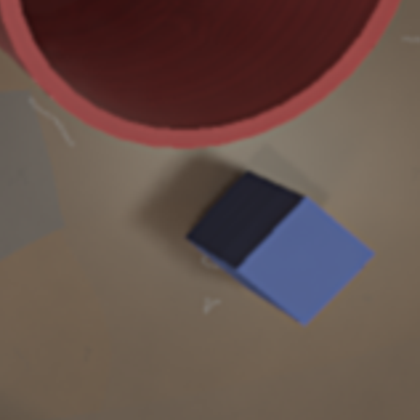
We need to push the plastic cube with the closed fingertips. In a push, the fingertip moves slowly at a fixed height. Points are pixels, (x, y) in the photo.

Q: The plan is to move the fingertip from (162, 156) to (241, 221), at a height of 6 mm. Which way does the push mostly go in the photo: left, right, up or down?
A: right

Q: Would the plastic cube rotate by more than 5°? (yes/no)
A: no
